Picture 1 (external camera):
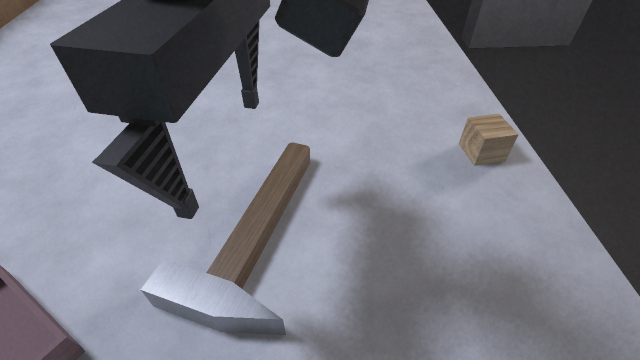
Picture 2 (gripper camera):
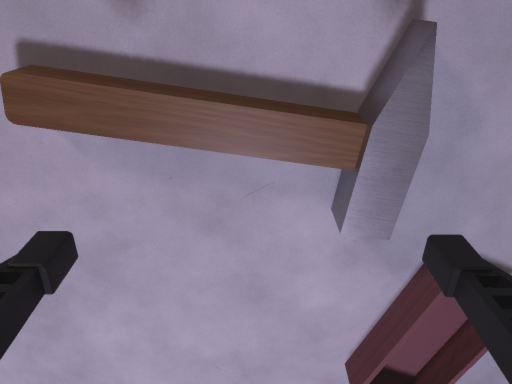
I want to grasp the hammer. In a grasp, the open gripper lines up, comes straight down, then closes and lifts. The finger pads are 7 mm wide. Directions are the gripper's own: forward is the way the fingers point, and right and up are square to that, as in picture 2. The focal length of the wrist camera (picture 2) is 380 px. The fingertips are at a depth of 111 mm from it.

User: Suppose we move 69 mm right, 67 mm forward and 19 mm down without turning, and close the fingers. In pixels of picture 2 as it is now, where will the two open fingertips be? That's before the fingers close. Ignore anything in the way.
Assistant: [289, 195] and [502, 197]

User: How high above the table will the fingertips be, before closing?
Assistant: 38 mm

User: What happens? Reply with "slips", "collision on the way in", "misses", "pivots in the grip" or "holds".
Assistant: misses

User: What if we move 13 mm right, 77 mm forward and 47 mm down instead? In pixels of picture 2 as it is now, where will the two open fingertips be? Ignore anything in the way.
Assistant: [180, 234] and [371, 235]

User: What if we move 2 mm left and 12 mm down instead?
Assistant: [78, 277] and [409, 279]

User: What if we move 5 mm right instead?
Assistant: [95, 245] and [442, 247]
